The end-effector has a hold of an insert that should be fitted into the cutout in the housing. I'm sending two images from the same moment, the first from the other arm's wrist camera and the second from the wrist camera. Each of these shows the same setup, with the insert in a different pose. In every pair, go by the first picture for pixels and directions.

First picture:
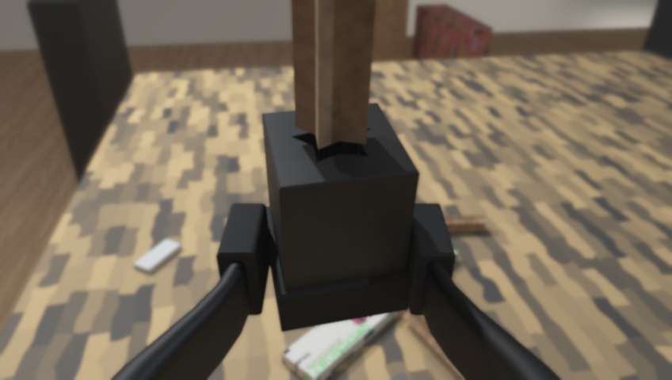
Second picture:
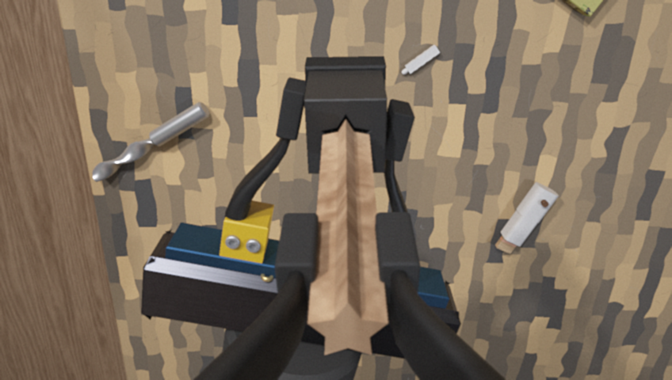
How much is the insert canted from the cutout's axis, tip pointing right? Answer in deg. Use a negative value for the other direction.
0
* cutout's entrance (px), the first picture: (334, 139)

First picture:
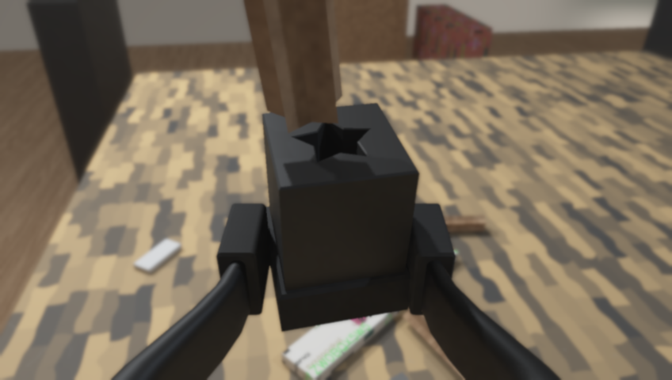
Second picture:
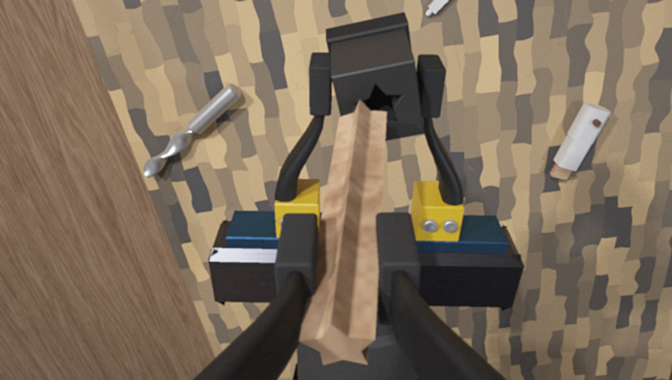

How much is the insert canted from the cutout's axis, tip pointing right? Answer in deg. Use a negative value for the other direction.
+6
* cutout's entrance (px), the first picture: (334, 139)

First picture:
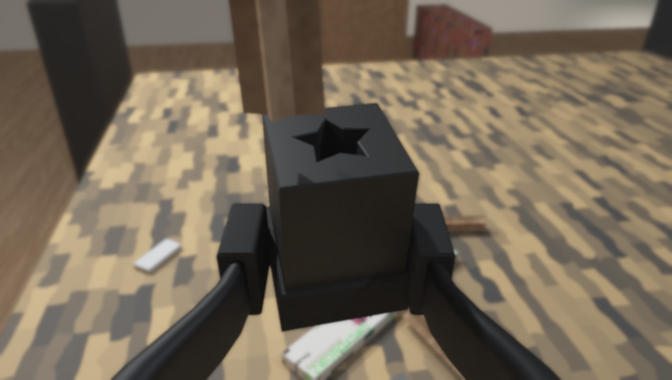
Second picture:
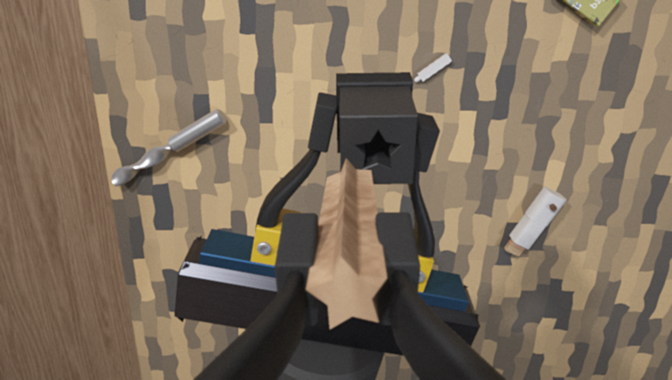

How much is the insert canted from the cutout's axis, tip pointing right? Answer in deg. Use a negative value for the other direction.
+4
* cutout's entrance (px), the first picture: (334, 139)
